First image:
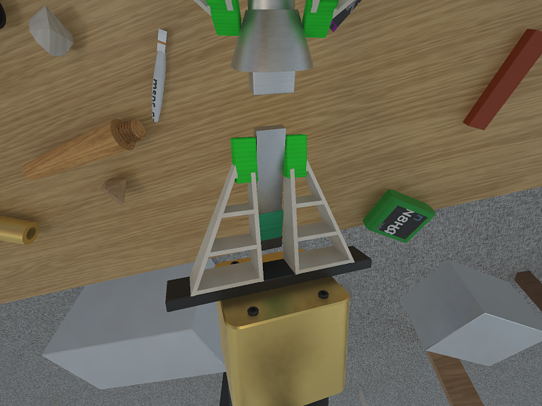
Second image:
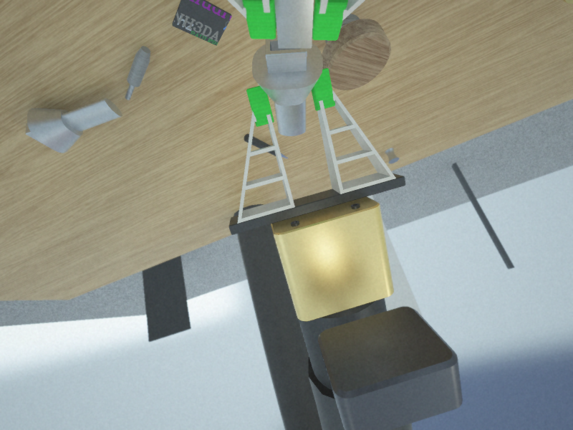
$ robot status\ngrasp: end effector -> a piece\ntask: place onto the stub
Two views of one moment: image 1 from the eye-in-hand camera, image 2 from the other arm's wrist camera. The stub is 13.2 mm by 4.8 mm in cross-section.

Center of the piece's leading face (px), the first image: (271, 91)
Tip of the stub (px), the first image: (269, 127)
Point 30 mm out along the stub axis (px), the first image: (271, 48)
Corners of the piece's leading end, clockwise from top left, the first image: (248, 90), (288, 87), (295, 92), (253, 95)
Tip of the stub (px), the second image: (295, 43)
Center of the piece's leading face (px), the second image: (285, 44)
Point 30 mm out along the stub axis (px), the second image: (296, 97)
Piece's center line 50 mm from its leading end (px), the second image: (291, 115)
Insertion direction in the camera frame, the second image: [-0.05, -0.33, -0.94]
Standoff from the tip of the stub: 11.7 mm
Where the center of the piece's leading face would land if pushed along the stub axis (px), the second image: (284, 20)
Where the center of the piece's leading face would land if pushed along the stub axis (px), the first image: (271, 117)
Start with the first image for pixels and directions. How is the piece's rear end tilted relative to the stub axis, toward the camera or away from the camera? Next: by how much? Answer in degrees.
0°
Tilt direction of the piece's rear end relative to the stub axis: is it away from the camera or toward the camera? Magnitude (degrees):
0°
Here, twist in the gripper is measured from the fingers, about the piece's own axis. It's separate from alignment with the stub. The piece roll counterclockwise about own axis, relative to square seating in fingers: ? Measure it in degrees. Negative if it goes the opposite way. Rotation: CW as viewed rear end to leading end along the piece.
15
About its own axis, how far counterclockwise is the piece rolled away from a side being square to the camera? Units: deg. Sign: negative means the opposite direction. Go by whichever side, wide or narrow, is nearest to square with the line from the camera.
15
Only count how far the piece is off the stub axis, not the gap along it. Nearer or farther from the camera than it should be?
farther
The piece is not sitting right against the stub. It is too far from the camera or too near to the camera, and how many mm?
Too far from the camera, by 14.0 mm.
